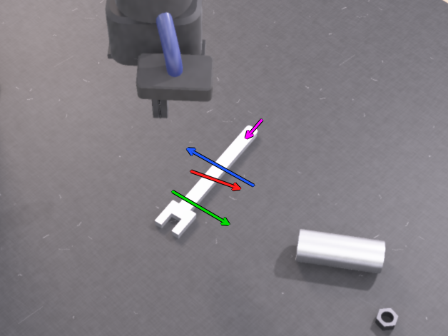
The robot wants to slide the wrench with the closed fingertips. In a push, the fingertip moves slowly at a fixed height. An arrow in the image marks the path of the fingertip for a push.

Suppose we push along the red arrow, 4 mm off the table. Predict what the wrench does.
It slides, and turns clockwise by about 20° (seen from above).
